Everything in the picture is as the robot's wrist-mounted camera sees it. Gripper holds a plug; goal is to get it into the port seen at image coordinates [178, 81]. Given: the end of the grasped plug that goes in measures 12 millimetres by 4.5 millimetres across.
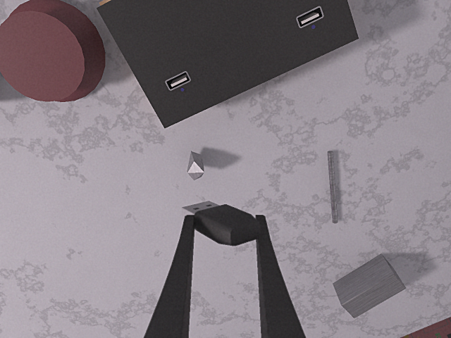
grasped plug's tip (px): [195, 209]
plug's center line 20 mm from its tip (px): [223, 222]
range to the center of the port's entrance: 21.9 cm
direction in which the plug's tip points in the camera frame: [-0.53, -0.14, 0.84]

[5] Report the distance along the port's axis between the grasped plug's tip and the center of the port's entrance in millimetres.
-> Hard to tell when looking along the axis: roughly 81 to 104 mm. A look from the side would settle it.
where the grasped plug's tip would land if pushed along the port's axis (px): [203, 131]

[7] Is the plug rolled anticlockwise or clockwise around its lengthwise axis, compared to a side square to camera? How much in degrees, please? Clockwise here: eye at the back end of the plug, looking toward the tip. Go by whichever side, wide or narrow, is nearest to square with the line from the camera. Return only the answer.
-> 35.6° anticlockwise

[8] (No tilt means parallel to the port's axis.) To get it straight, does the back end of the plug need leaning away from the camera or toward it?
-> Away from the camera

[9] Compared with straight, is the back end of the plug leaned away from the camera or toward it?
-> Toward the camera

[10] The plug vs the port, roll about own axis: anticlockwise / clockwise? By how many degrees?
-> 25.0° clockwise

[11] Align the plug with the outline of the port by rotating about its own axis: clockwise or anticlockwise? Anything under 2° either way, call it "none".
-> anticlockwise

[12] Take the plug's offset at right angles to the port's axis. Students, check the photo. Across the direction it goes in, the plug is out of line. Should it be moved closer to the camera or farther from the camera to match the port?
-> Closer

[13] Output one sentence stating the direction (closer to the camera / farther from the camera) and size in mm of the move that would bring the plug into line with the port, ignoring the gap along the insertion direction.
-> Move it 26 mm closer to the camera.

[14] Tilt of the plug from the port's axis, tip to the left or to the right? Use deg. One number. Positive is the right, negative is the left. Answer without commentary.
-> -26.1

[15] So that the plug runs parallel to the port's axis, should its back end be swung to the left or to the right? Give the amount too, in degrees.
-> 26.1° left
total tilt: 34.1°
